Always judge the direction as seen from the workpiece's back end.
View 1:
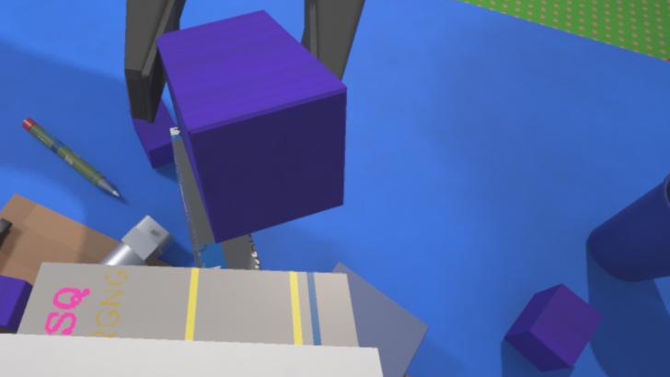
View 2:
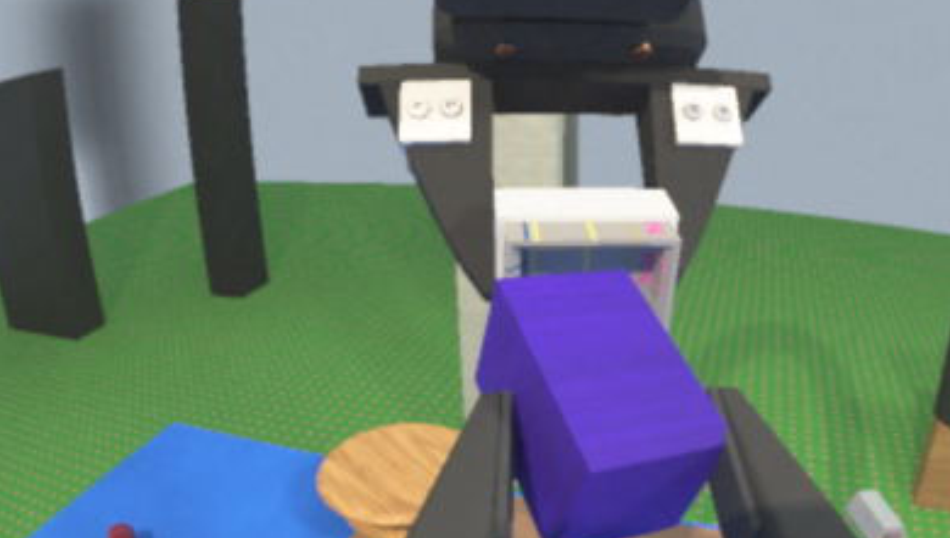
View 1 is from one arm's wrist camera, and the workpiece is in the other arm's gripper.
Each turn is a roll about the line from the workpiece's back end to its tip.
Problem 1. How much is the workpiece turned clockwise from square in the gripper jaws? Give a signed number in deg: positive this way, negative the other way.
14

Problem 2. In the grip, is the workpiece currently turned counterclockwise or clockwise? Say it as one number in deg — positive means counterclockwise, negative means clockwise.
-14

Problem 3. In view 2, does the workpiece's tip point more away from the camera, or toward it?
Away
